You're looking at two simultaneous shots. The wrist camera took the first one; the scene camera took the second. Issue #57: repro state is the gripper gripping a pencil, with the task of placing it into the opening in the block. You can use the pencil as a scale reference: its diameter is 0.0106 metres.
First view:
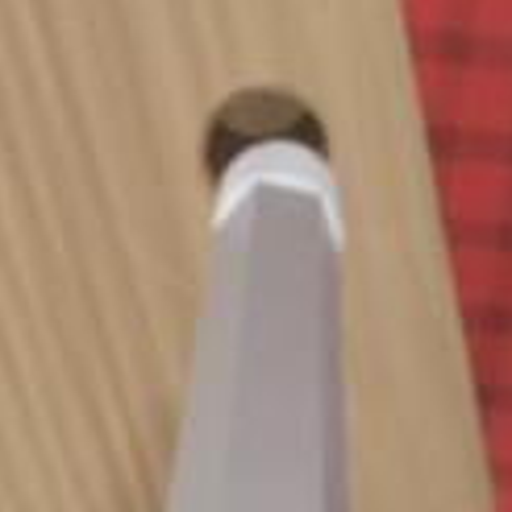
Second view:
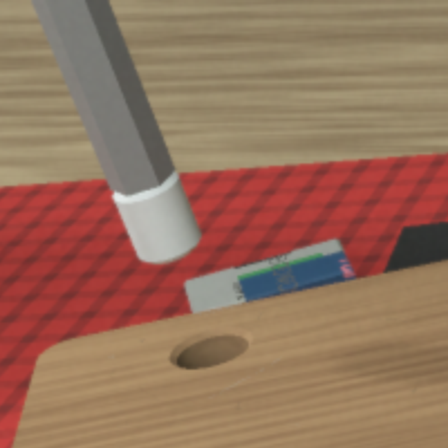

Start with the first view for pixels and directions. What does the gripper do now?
Tilt the pencil's back end 3° right and 4° away from the camera, pivoting on its leading end. Move the pencil 1 mm left and 2 mm away from the camera. Then slide it straight in.
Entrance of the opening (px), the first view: [268, 160]
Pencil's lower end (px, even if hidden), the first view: [279, 203]
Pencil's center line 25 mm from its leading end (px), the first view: [274, 288]
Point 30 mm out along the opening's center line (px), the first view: [280, 271]
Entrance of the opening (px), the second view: [211, 348]
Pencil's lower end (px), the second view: [172, 250]
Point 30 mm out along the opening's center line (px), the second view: [158, 178]
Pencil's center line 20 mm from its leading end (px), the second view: [125, 136]
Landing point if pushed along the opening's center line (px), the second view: [202, 347]
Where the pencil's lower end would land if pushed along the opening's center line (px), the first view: [272, 143]
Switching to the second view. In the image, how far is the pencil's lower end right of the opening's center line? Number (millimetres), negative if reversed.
-1
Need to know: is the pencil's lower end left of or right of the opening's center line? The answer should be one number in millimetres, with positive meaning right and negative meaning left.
-1
